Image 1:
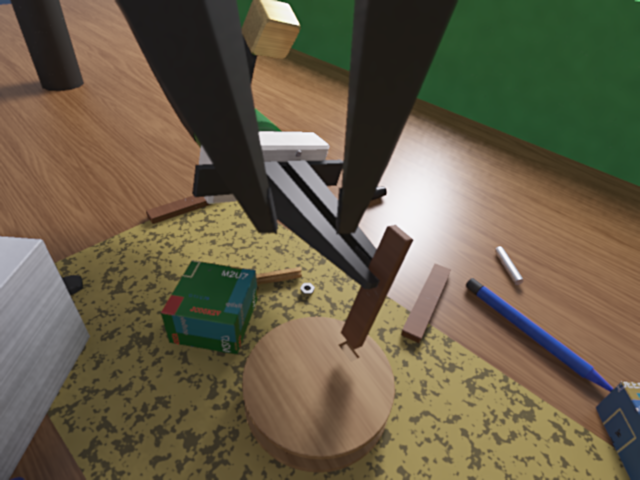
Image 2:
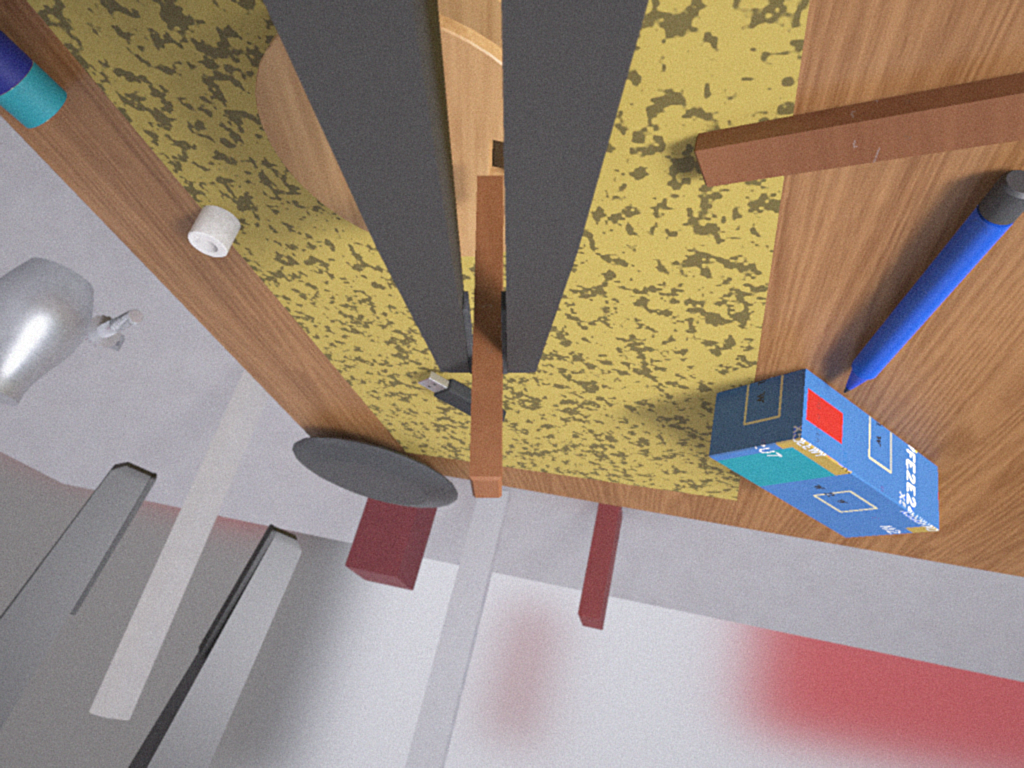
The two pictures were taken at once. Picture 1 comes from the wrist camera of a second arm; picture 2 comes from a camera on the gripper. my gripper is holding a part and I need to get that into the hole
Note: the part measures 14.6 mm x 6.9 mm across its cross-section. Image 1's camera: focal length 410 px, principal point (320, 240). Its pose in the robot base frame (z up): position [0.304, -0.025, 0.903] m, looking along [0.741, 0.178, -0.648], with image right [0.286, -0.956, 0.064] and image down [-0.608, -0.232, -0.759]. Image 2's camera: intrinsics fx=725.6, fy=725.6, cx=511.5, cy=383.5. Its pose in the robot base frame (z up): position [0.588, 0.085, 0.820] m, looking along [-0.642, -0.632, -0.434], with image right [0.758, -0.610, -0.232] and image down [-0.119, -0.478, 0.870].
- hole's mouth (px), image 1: (348, 350)
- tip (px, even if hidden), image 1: (350, 340)
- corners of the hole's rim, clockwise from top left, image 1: (337, 344), (346, 340), (360, 357), (351, 362)
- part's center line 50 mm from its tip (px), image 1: (378, 280)
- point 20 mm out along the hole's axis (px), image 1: (352, 332)
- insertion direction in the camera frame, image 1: [-0.06, 0.76, 0.65]
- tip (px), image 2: (490, 191)
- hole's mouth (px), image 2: (500, 161)
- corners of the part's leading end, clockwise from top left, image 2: (480, 175), (500, 175), (501, 207), (481, 207)
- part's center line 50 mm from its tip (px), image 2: (488, 354)
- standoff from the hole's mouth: 11 mm
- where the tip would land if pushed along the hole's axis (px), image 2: (500, 161)
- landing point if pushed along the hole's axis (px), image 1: (348, 351)

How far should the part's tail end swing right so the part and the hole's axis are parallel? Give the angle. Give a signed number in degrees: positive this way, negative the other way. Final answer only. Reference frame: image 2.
-13

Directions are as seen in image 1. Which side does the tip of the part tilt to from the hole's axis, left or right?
left
